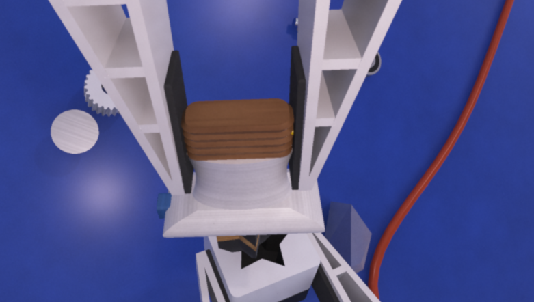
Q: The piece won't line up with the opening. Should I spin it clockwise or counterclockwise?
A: Spin it 21.8° counterclockwise.
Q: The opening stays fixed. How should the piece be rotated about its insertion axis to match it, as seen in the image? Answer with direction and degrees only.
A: counterclockwise 21.8 degrees
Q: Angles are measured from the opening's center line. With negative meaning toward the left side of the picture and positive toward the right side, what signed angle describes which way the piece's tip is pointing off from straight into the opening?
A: +4.4°
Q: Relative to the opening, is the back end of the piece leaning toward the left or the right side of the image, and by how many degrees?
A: Toward the left side, 4.4 degrees
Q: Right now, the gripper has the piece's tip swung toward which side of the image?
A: Right
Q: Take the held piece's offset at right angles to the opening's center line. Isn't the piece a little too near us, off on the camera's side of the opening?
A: Yes
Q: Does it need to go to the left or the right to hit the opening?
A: right
